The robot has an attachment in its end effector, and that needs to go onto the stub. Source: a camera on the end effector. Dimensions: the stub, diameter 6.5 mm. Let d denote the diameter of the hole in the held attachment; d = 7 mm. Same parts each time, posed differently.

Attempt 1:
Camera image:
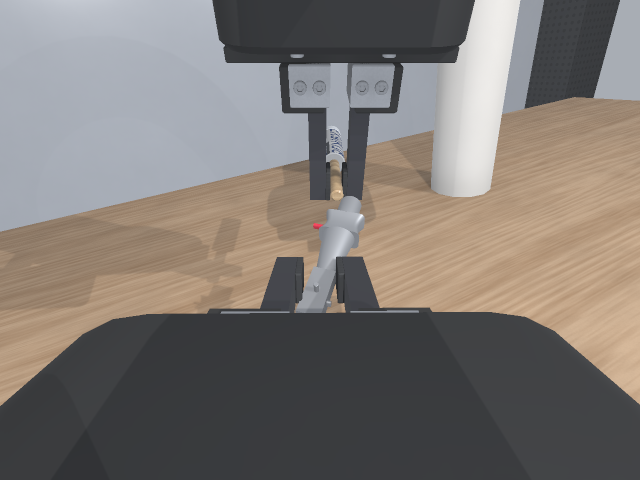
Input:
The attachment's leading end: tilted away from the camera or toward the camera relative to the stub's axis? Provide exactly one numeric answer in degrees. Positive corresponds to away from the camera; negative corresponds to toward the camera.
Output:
-8

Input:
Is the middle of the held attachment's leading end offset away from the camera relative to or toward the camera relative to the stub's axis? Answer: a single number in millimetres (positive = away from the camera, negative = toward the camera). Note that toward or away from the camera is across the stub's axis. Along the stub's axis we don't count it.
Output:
3.3

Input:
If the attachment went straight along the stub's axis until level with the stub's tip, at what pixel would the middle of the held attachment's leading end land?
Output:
(350, 200)

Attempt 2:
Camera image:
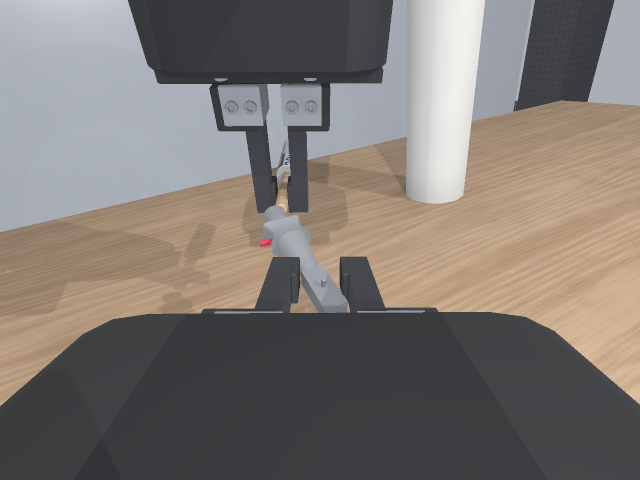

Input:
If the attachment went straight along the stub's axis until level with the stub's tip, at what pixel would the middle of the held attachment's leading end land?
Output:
(274, 208)

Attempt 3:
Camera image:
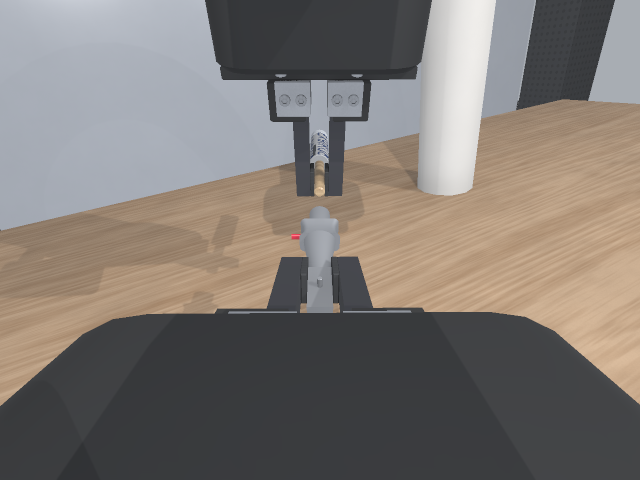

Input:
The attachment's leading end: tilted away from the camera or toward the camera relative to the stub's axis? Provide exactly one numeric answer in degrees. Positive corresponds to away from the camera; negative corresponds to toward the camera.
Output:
0

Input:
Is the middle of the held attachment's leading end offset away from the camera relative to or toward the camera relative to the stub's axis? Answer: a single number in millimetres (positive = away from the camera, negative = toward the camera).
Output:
0.0

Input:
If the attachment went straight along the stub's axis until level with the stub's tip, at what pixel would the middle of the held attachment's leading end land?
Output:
(319, 192)

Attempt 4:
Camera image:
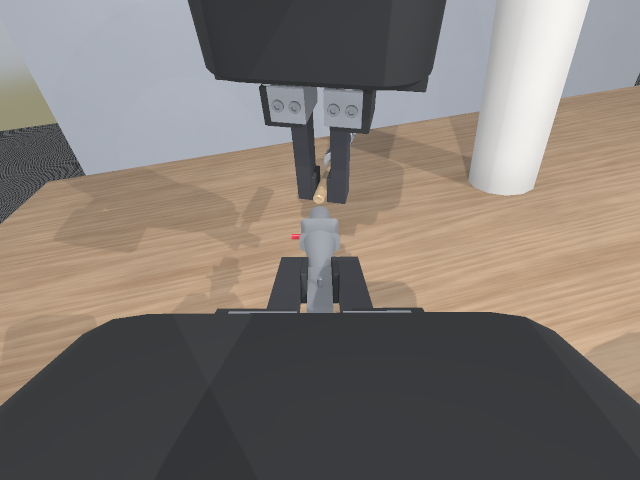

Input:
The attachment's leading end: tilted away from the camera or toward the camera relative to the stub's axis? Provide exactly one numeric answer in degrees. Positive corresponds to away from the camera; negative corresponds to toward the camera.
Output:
11

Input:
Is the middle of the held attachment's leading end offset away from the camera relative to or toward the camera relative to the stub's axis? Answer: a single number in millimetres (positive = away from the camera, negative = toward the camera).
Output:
-1.7

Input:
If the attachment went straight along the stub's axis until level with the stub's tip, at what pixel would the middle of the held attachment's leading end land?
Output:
(324, 200)

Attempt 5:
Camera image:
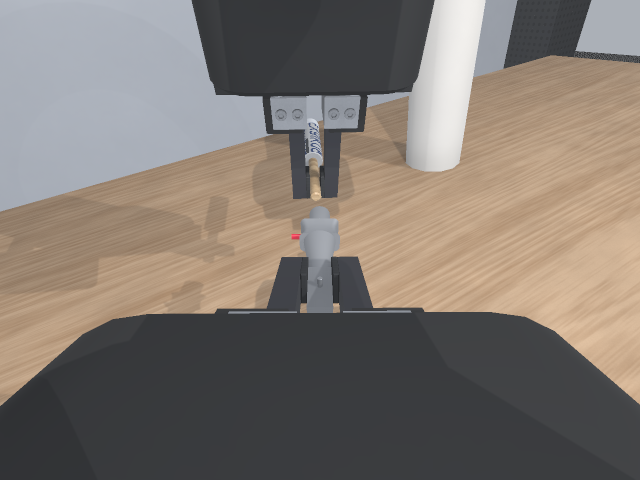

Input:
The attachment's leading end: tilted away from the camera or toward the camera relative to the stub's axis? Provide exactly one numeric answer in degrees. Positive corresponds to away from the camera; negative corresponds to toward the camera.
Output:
8

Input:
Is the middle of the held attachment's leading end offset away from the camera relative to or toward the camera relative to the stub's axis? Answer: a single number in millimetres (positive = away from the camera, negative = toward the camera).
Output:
-8.3

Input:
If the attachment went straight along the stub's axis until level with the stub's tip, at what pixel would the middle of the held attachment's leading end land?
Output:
(316, 185)

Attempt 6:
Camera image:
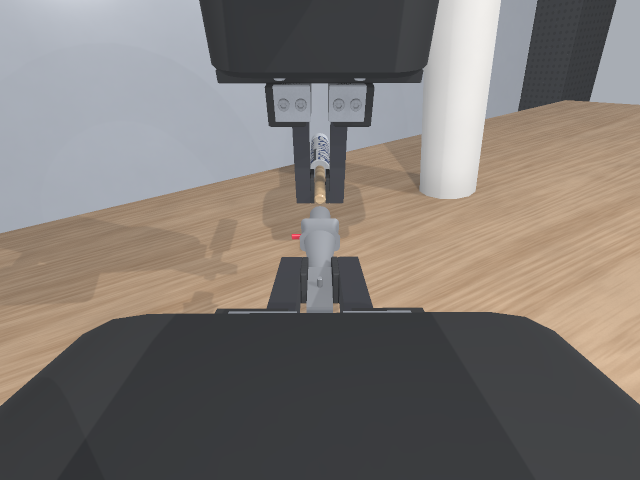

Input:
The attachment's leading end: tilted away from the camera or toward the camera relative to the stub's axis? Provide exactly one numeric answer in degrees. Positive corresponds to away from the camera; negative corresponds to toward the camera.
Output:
0

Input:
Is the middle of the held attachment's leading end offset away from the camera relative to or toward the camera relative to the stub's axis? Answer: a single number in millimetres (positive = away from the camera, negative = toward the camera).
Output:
0.0

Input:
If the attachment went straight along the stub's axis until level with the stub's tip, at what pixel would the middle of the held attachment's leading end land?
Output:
(319, 200)

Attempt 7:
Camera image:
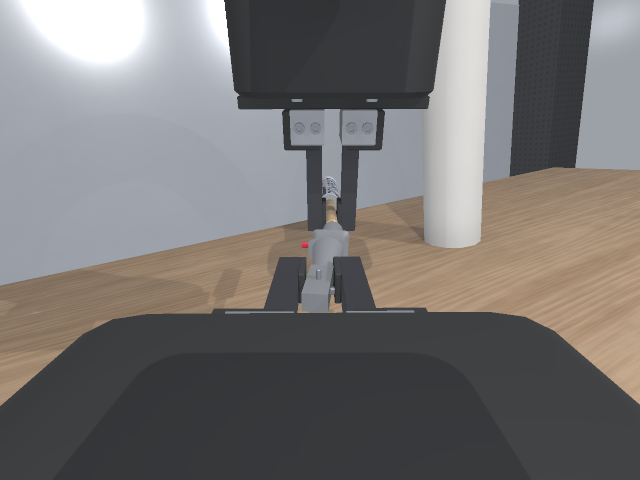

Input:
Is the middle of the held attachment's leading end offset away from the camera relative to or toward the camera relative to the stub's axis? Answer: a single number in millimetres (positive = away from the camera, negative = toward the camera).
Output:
-0.1

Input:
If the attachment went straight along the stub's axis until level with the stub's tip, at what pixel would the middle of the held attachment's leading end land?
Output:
(332, 224)

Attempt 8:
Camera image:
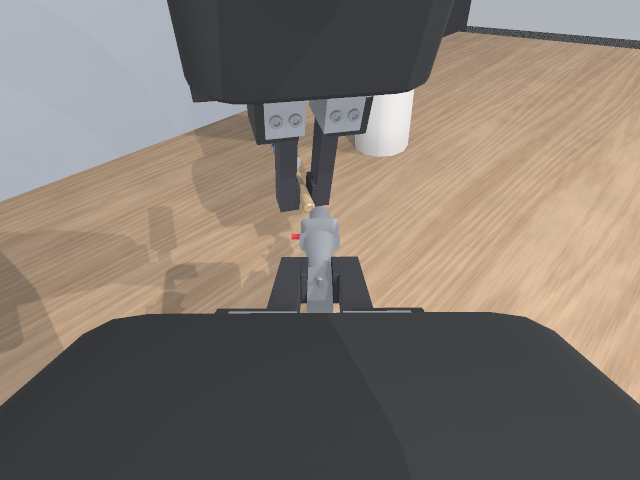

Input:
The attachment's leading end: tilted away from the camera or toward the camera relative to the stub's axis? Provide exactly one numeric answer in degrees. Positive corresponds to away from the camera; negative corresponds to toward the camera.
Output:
17

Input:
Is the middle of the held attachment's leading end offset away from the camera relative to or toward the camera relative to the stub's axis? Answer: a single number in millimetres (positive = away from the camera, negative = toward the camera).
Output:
1.3

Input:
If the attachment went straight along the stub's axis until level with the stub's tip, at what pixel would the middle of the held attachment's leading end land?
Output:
(316, 208)
